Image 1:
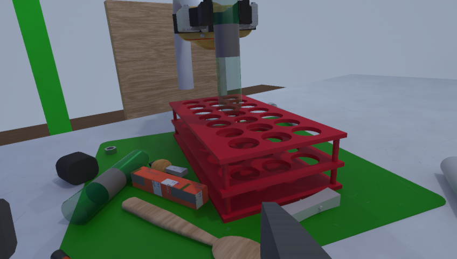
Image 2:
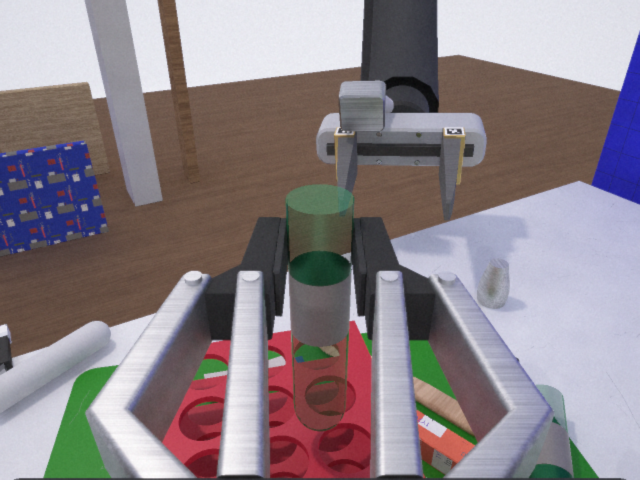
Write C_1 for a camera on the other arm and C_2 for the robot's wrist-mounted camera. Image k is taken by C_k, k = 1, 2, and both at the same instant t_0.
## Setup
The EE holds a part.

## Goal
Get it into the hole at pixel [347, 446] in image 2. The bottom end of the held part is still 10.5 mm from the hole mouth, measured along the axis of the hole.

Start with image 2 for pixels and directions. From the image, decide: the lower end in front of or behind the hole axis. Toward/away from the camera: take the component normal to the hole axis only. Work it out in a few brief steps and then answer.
Image 2: lower end at (319, 420), hole at (347, 446)
Image 1: lower end at (230, 114), hole at (218, 124)
Let g be the gap along the axis, d the offset away from image 2's camera, and s the offset to the right in image 2
s ≈ -12.0 mm
In image 2 it looks 9.6 mm out along the axis: 0.59 g + 0.81 d + 0.04 s = 9.6
In image 1 it looks 8.9 mm out along the axis: 0.96 g - 0.29 d - 0.01 s = 8.9
Solving: g = 10.6 mm, d = 4.7 mm
Answer: behind

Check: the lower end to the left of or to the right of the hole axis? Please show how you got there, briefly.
Lower end at (319, 420), hole at (347, 446)
Gap along the axis ≈ 10.5 mm
Pushed straight in, it lands at (319, 436)
Its miss has a component of 27.3 px to the left
Scale that way ≈ 2.28 px/mm
Offset = 27.3 / 2.28 = 12.0 mm
Answer: left
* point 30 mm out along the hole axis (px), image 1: (216, 93)
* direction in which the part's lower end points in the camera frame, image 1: [0.05, 0.95, 0.31]
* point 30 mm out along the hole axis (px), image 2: (349, 399)
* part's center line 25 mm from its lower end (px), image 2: (319, 379)
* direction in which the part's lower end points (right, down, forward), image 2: [0.00, 0.86, 0.51]
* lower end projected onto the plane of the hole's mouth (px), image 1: (231, 124)
